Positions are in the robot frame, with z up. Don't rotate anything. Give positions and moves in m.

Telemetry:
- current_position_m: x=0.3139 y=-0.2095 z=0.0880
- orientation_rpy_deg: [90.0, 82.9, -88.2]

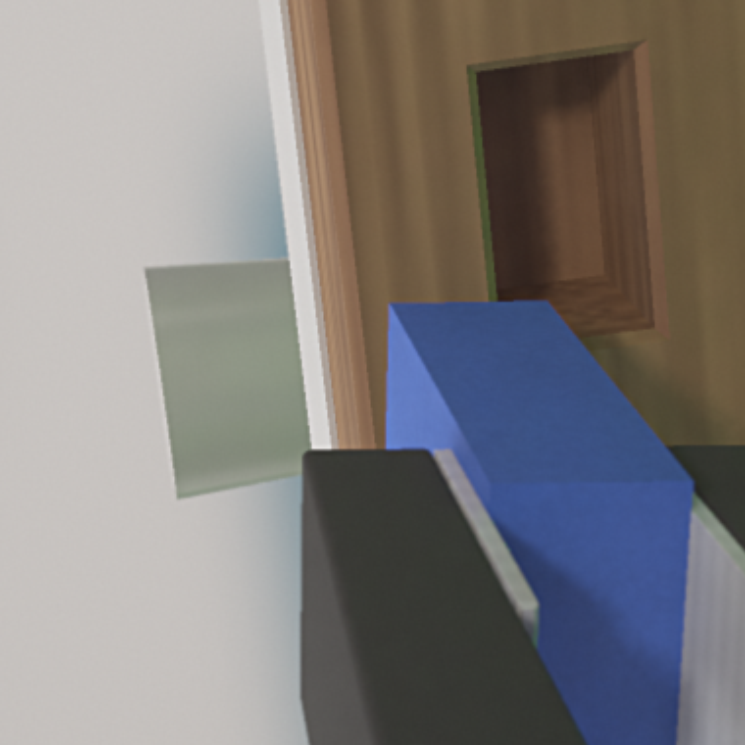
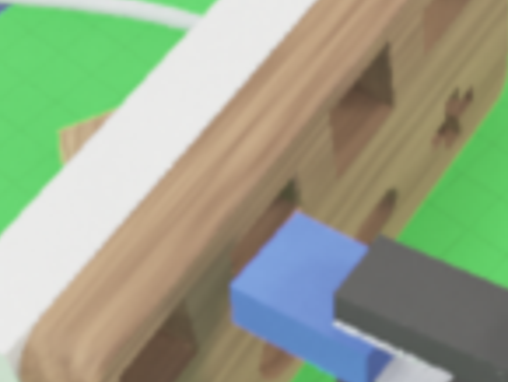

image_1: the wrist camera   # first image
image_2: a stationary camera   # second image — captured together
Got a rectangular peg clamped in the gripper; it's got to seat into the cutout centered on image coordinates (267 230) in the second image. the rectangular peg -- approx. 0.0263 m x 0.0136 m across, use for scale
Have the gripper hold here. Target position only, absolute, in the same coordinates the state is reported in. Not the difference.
x=0.3139 y=-0.2095 z=0.0880
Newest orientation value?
[90.0, 82.9, -88.2]
